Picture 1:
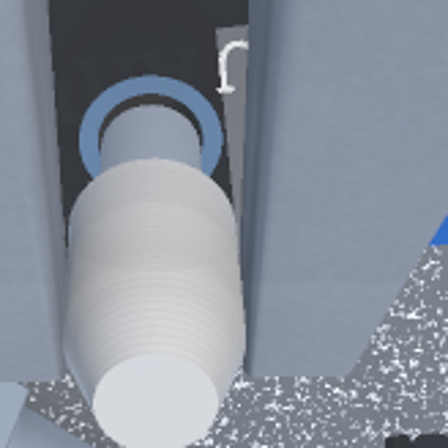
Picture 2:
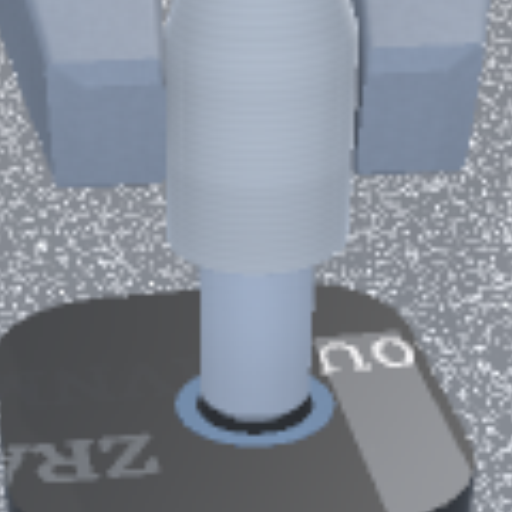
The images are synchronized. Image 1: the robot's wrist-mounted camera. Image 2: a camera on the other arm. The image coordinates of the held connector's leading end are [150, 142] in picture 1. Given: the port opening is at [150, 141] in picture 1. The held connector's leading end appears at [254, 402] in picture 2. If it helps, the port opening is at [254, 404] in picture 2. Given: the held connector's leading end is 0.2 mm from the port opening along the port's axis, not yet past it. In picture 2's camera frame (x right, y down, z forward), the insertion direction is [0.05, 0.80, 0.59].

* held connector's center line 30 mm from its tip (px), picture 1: [154, 356]
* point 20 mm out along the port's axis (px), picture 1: [153, 274]
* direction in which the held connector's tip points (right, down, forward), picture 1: [-0.01, -0.63, 0.78]
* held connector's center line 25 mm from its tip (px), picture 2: [259, 83]
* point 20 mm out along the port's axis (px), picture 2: [258, 155]
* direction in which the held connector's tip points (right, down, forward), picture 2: [0.05, 0.80, 0.60]
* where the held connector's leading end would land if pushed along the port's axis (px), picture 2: [254, 404]
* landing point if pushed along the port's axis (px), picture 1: [150, 141]

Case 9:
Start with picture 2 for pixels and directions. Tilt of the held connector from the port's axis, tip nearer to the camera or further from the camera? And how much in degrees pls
0°
